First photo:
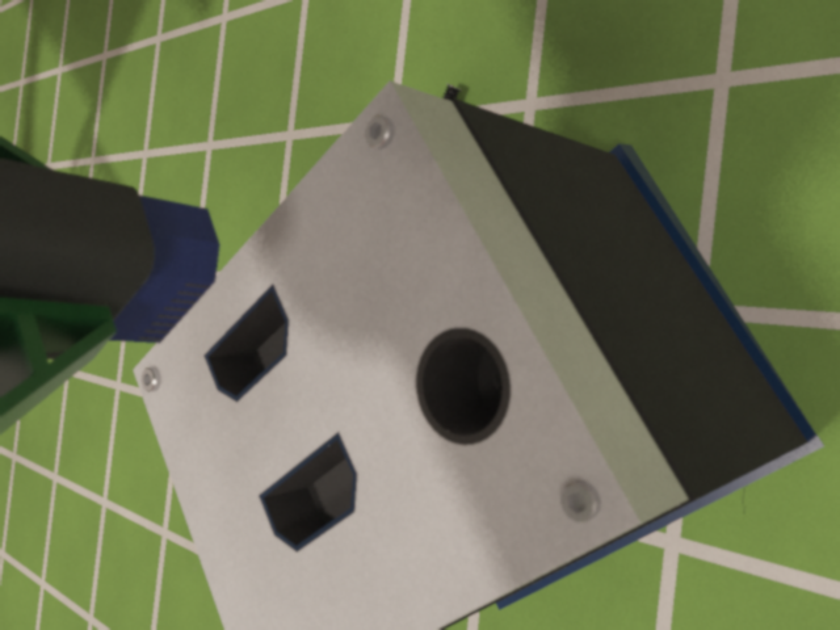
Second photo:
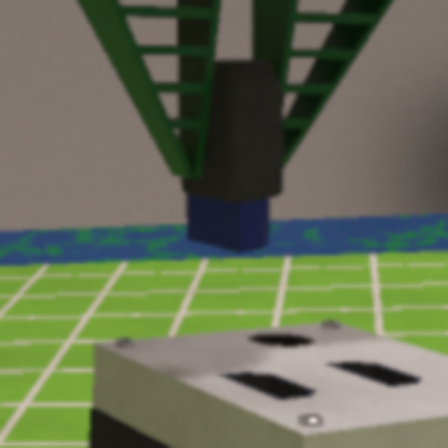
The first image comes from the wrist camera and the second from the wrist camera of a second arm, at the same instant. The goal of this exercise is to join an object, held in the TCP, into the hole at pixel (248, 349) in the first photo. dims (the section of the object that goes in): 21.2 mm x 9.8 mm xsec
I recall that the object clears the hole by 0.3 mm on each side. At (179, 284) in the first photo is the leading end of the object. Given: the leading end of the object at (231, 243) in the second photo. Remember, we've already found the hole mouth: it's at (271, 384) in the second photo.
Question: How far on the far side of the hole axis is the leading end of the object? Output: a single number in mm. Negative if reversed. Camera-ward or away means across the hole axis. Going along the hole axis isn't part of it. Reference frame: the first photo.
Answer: -18.3
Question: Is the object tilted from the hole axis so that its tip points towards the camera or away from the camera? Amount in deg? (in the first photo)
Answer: towards, 3 deg
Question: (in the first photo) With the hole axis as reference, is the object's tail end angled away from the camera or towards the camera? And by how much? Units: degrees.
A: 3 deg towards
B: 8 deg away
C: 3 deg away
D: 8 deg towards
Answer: C
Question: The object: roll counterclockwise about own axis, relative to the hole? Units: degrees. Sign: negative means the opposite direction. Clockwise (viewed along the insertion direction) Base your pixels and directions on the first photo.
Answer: 0
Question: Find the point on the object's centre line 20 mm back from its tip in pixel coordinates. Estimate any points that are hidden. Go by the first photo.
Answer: (28, 267)
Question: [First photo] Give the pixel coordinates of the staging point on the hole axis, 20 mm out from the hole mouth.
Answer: (147, 354)
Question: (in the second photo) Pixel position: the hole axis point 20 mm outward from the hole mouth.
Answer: (279, 289)
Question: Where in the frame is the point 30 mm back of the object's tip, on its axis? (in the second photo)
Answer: (230, 96)
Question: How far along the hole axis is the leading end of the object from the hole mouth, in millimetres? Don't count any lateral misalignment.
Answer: 26.4 mm
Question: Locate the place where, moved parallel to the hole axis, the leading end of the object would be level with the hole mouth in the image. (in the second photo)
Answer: (223, 363)
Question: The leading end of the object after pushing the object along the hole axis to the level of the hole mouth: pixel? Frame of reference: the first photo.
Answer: (320, 288)
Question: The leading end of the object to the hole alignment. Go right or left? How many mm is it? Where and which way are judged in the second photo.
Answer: right, 10.9 mm
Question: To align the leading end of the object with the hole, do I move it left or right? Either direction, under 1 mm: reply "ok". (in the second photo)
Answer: right
